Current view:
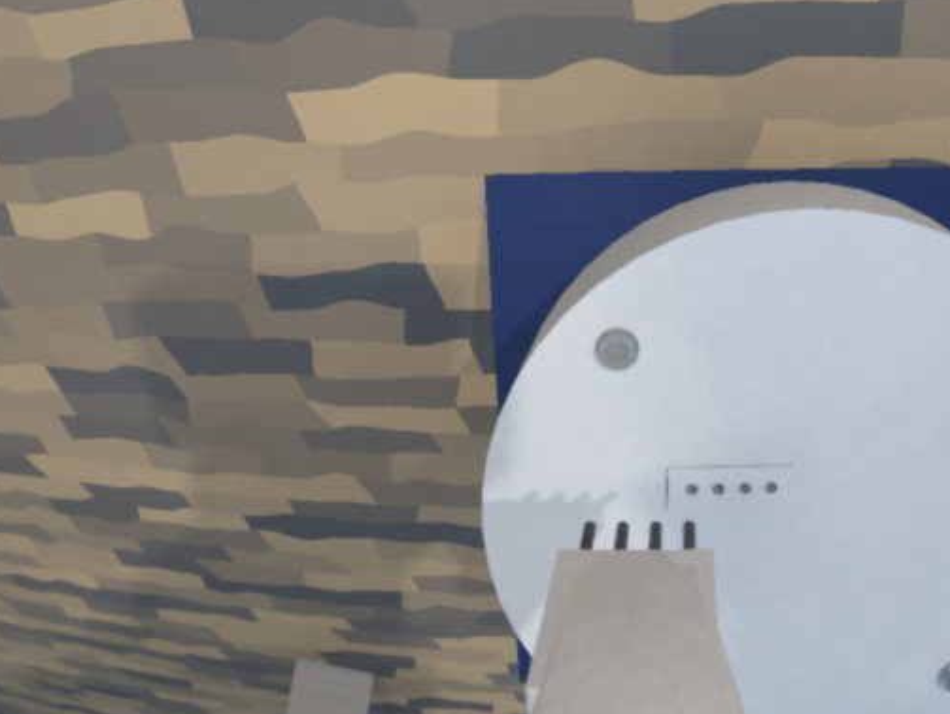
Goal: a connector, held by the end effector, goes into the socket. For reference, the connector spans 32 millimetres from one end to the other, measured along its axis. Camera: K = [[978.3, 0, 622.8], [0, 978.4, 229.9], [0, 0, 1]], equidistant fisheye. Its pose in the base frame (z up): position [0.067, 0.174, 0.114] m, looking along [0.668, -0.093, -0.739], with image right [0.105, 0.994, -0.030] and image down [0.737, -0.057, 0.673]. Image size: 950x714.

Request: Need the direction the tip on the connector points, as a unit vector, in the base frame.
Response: [0.53, -0.03, -0.85]
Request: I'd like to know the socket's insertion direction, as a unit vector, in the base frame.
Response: [0.53, -0.03, -0.85]
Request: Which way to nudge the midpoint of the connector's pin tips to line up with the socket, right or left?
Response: right
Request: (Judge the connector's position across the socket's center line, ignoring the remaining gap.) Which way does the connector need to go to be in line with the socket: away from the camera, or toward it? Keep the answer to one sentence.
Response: It needs to go away from the camera.
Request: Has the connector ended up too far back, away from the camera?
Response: No
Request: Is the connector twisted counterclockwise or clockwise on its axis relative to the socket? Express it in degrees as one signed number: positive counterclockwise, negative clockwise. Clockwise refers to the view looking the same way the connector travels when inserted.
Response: 0
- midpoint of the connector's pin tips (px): x=639, y=526
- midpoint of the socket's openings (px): x=731, y=489
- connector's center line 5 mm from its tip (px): x=637, y=549
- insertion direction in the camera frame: [0.05, -0.18, 0.98]
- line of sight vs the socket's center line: 26°
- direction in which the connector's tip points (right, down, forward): [0.05, -0.18, 0.98]
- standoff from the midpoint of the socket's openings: 24.2 mm
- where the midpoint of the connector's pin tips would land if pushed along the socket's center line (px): x=646, y=440
